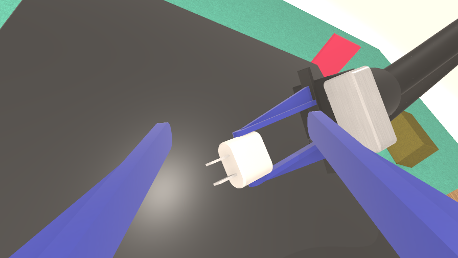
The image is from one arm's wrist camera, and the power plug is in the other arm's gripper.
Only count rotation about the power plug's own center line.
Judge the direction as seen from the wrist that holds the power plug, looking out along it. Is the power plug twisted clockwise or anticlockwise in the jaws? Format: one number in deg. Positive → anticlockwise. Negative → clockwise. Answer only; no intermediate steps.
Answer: -9
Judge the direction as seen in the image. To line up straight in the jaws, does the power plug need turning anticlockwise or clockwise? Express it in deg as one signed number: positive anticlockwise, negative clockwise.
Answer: -9
